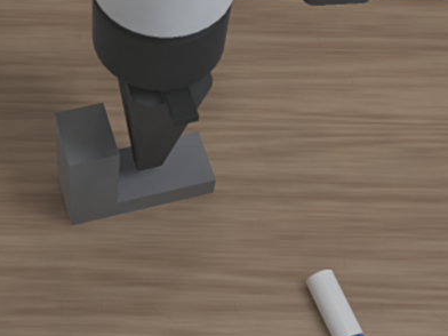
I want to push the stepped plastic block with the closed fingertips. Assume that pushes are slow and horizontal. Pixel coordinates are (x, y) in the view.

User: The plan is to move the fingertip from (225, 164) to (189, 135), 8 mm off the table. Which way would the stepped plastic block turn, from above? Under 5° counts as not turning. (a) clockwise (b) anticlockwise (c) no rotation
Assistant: b
